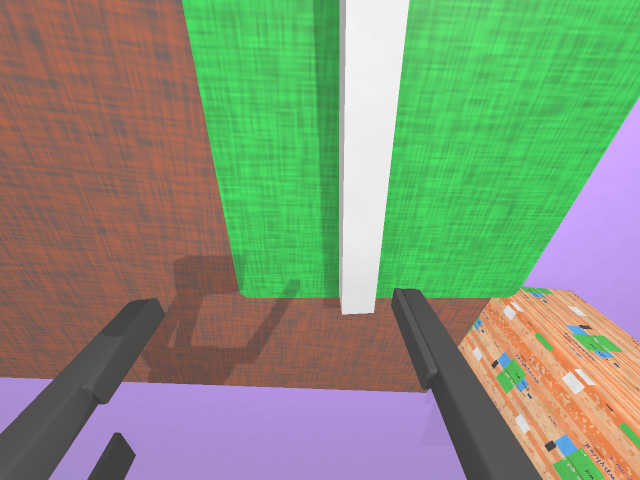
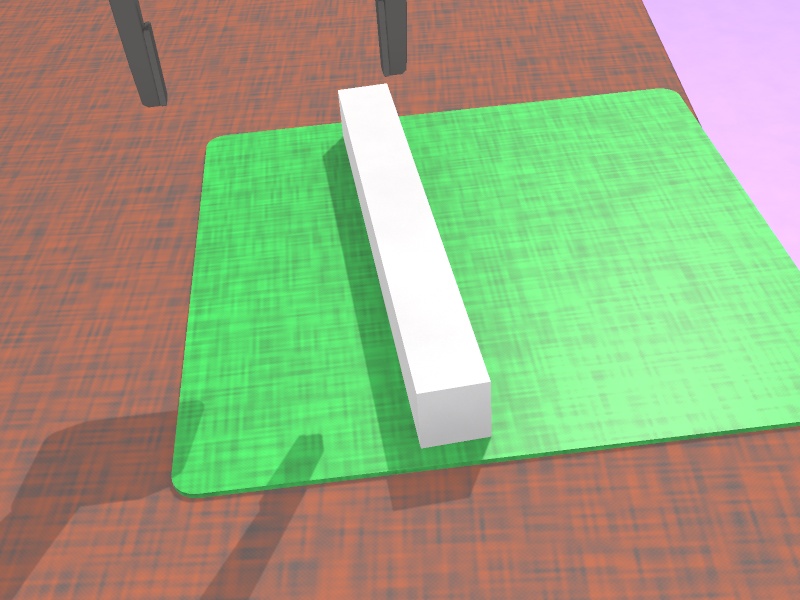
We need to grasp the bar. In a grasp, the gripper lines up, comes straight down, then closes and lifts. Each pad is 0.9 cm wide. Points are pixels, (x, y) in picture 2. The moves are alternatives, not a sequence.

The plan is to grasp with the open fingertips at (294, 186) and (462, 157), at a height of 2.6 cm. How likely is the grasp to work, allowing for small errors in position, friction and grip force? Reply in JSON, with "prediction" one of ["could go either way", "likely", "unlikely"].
{"prediction": "could go either way"}

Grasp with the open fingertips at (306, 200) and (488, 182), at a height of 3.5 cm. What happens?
The fingers miss it, and close on air.

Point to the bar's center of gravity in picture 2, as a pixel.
(400, 231)

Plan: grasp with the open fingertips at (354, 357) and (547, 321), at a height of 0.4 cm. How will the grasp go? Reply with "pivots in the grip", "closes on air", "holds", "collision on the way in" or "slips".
holds

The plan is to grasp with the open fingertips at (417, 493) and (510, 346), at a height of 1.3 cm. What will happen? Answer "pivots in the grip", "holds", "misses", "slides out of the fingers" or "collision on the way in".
slides out of the fingers

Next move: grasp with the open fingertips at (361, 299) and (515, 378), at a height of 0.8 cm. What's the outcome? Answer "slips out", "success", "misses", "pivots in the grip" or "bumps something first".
pivots in the grip
